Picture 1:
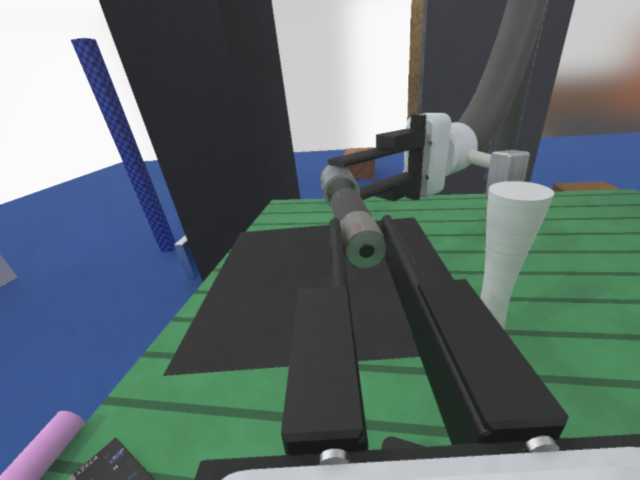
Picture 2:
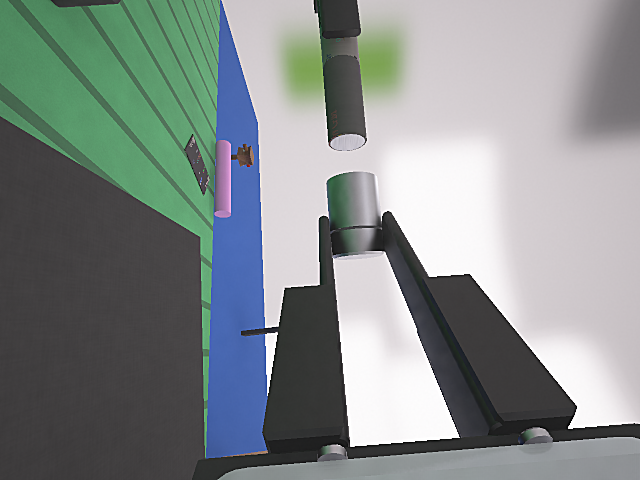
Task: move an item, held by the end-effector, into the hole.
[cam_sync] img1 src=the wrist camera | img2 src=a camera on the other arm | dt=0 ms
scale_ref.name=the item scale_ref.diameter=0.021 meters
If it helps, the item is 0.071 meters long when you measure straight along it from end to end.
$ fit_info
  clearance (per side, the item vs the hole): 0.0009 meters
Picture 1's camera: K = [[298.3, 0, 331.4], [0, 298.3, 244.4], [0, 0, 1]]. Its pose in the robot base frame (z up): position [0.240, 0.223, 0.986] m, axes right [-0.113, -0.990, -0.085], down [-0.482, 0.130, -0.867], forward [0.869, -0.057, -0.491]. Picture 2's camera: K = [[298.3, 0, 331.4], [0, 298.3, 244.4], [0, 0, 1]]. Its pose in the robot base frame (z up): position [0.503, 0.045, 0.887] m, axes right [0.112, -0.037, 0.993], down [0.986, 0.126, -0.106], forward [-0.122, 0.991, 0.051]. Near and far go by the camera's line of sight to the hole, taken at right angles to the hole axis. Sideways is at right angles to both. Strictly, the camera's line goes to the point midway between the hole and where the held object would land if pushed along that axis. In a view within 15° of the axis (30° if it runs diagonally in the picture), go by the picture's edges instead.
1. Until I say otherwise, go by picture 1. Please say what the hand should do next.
It's lined up and straight, so push it straight in.
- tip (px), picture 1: (345,202)
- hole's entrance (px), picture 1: (341,192)
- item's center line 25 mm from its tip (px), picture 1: (351,216)
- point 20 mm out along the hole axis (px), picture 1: (345,201)
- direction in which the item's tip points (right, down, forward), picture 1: [-0.10, -0.45, 0.89]
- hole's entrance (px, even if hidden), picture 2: (351,181)
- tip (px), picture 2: (347,142)
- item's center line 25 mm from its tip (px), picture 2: (344,100)
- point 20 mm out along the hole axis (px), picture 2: (348,146)
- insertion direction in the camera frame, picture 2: [0.07, 0.99, -0.14]
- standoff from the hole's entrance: 21.9 mm
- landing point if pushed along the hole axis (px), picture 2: (350,181)
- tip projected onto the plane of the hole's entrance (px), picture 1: (341,193)
